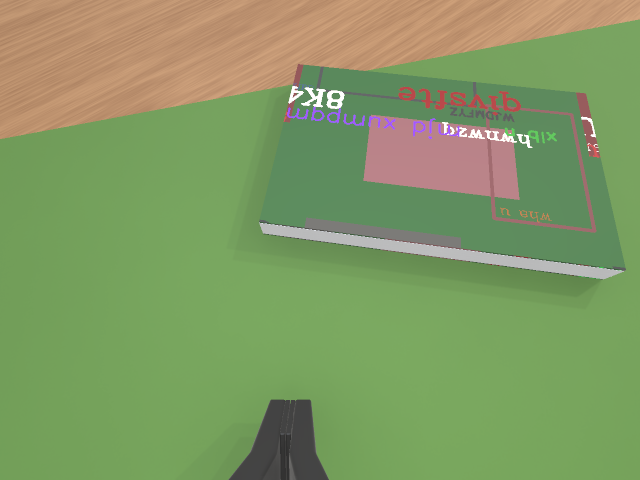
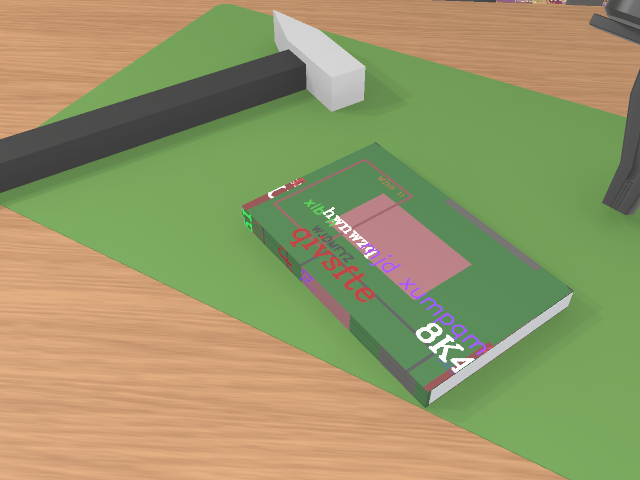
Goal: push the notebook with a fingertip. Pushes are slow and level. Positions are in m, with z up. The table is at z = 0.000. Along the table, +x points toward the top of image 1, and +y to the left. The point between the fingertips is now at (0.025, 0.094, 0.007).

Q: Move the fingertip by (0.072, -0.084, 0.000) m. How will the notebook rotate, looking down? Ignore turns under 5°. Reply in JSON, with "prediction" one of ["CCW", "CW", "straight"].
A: {"prediction": "CCW"}

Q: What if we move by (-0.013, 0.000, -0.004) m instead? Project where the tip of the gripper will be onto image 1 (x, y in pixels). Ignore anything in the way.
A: (290, 469)

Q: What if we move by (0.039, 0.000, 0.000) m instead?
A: (294, 307)

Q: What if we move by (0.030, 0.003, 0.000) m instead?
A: (285, 331)
